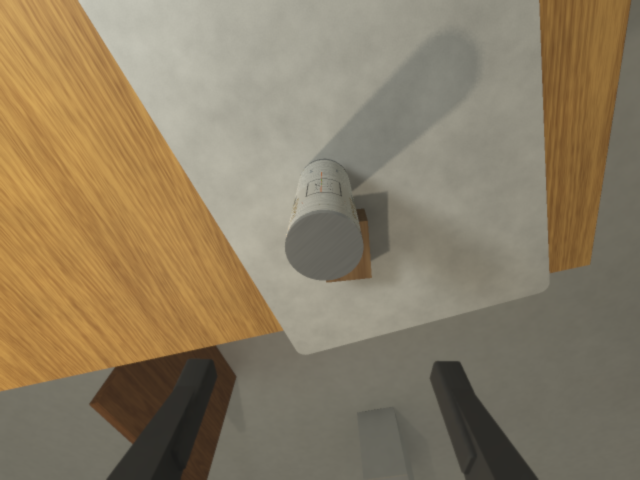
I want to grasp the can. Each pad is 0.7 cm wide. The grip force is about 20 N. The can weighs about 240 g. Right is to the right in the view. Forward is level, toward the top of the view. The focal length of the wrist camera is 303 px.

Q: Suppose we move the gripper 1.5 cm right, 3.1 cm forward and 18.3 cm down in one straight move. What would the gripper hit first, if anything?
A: Nothing

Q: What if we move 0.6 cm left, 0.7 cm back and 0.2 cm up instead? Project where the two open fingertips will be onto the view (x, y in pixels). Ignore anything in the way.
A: [201, 385] and [412, 387]

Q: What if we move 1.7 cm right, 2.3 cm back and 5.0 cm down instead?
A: [285, 315] and [425, 316]
